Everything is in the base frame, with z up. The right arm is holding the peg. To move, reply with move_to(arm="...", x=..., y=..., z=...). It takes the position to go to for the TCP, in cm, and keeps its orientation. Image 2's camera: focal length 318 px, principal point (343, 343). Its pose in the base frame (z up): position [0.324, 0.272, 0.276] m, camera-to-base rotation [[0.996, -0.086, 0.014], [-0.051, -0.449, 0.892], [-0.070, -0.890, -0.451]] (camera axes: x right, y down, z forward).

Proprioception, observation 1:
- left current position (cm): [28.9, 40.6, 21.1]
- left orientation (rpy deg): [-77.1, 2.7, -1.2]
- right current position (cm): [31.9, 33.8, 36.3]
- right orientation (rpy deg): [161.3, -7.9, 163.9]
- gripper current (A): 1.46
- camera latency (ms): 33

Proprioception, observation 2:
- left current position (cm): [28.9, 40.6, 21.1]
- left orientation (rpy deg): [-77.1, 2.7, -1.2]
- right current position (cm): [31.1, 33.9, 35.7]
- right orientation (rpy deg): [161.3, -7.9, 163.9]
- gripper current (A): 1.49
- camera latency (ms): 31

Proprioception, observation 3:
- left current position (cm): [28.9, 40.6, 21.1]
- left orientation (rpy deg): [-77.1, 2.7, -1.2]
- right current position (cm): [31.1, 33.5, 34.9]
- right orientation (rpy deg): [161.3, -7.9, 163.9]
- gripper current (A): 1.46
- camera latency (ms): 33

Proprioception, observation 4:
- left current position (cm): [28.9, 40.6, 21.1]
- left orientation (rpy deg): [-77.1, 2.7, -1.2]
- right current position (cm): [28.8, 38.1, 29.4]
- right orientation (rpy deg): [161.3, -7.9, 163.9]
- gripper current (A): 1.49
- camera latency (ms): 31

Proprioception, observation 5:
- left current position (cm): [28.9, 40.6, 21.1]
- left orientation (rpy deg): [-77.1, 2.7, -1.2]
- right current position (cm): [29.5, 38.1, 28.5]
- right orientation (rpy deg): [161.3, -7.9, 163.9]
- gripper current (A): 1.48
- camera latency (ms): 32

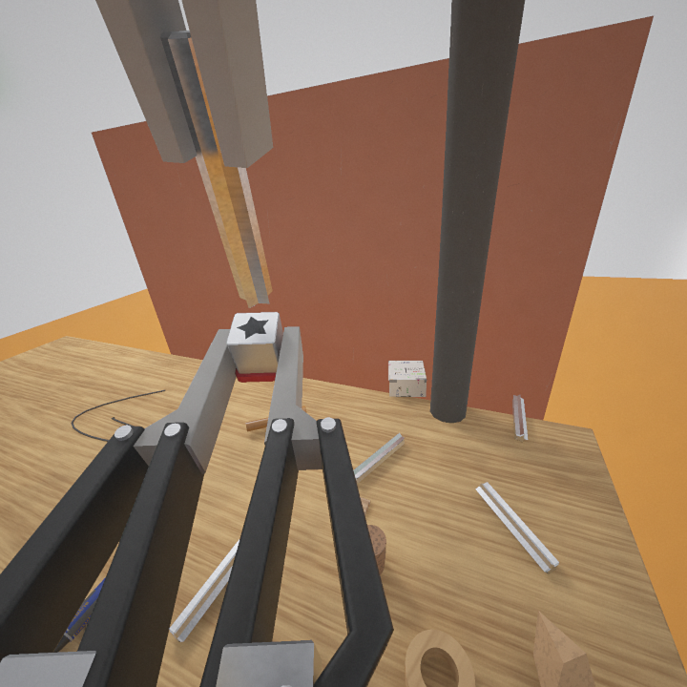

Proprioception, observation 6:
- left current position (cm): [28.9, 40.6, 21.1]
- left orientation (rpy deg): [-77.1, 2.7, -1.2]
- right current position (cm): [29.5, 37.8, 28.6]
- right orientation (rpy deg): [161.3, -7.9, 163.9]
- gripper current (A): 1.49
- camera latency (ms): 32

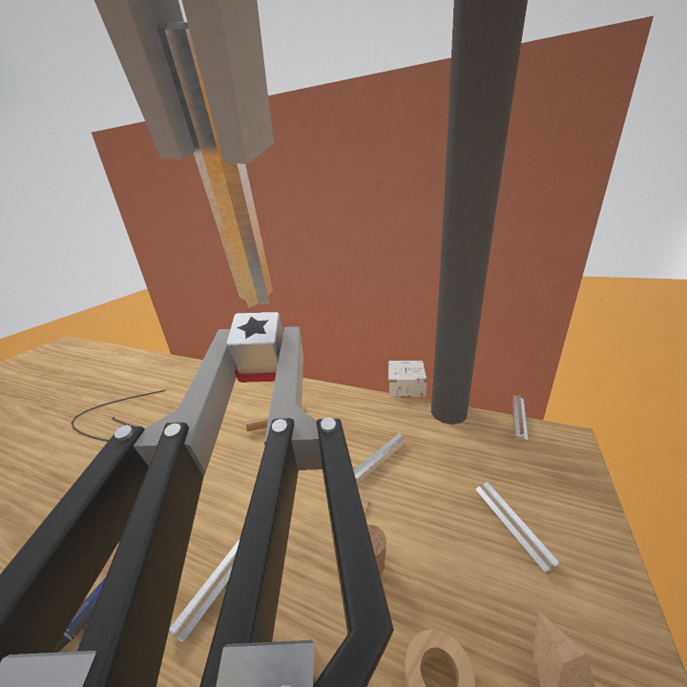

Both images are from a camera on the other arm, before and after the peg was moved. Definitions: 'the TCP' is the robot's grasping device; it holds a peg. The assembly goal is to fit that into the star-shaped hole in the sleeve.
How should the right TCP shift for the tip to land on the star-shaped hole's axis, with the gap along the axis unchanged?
move_to(arm="right", x=29.1, y=37.4, z=28.5)
